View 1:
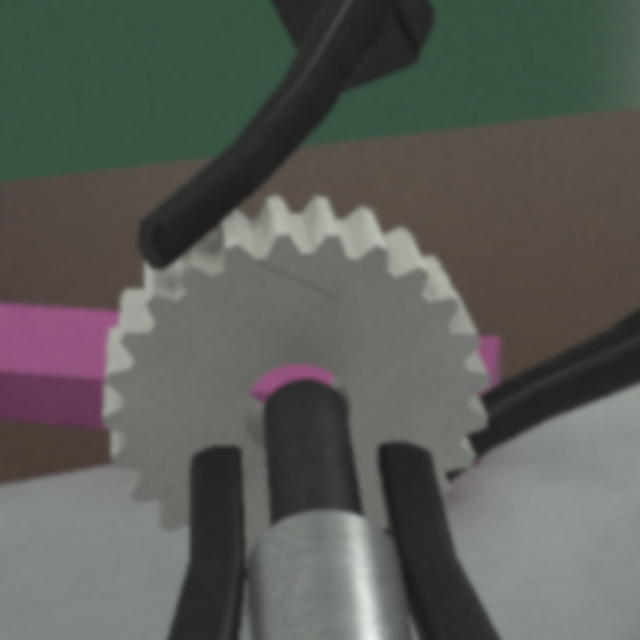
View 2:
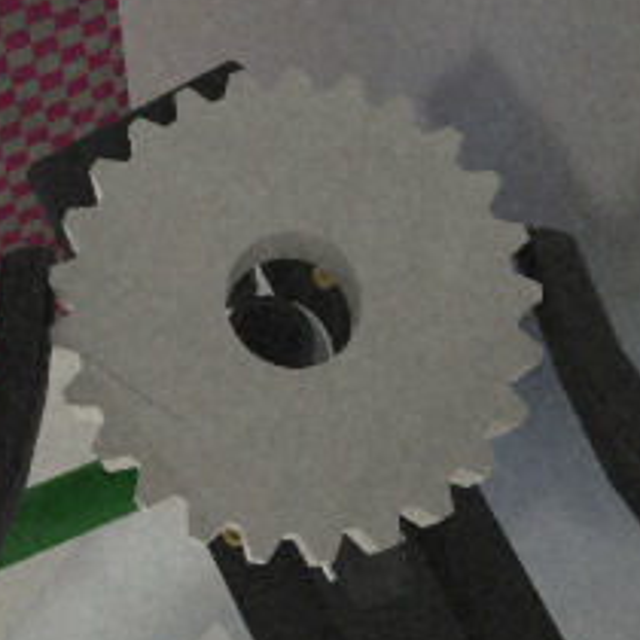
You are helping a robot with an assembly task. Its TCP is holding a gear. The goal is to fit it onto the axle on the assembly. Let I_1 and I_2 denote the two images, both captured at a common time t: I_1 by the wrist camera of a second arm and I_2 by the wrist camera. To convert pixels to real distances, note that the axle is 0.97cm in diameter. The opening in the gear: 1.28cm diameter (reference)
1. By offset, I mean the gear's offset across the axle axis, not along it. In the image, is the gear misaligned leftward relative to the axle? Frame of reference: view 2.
No

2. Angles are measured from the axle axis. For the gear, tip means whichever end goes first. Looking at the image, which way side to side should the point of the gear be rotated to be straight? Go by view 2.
Right

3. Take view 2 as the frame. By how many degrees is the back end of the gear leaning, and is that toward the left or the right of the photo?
3.4°, toward the right.

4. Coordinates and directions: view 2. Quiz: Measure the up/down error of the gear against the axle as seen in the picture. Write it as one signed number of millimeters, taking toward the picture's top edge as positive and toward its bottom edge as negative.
+1.7 mm

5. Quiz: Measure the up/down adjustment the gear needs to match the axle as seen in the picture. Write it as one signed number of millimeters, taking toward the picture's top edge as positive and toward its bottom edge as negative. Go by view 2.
-1.7 mm

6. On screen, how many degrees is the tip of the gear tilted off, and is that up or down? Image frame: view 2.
4.6°, down

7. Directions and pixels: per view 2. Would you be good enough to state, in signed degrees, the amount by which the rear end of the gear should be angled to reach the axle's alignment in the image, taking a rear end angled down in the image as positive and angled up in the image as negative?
+4.6°

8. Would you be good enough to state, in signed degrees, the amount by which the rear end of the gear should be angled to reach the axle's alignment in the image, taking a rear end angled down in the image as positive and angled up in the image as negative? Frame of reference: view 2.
+4.6°
